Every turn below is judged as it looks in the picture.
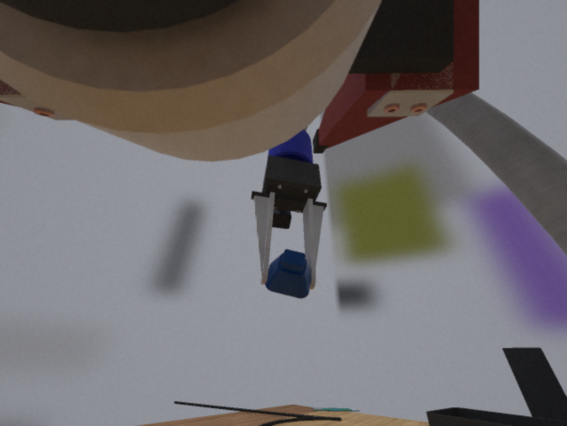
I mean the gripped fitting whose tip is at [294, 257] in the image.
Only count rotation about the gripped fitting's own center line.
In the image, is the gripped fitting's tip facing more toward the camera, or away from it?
Toward
